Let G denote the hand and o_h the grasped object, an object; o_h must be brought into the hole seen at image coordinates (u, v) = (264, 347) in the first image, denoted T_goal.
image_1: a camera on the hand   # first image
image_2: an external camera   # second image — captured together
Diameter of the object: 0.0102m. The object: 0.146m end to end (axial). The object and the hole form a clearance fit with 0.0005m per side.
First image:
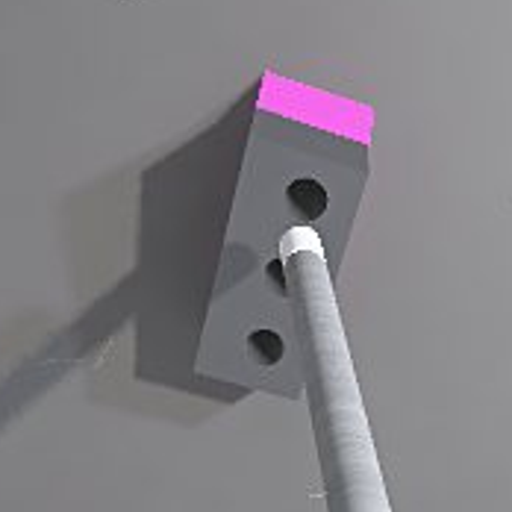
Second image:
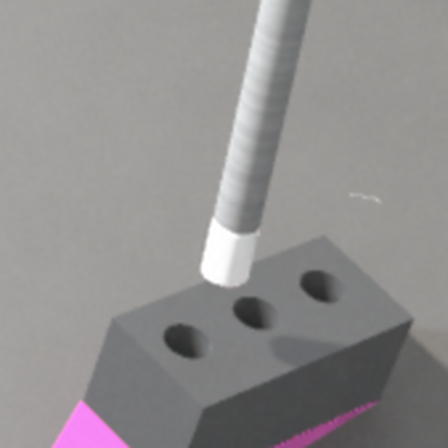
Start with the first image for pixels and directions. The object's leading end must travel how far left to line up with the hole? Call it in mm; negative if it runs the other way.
5.3
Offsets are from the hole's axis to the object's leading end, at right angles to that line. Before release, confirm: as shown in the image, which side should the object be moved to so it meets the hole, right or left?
Left
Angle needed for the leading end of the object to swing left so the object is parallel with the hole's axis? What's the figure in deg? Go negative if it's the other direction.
-8
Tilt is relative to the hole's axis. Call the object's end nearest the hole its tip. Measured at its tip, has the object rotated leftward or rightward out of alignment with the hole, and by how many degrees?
Leftward, 8°
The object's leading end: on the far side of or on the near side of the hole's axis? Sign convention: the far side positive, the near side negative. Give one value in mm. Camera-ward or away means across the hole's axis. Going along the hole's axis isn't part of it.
-37.4
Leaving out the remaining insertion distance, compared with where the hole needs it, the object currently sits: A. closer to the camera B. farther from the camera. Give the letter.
A
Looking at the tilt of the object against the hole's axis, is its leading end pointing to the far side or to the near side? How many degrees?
1° to the near side
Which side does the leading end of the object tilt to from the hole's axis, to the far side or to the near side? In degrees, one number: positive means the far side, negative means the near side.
-1
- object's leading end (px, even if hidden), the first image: (299, 245)
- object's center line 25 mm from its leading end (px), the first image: (309, 289)
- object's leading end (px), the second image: (224, 276)
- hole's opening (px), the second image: (322, 286)
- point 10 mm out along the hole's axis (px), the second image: (335, 254)
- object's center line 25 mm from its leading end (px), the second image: (246, 181)
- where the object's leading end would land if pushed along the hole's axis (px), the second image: (203, 332)
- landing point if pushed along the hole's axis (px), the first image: (302, 221)
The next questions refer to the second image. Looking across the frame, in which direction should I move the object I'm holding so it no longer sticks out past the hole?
To the right.
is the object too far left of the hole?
yes
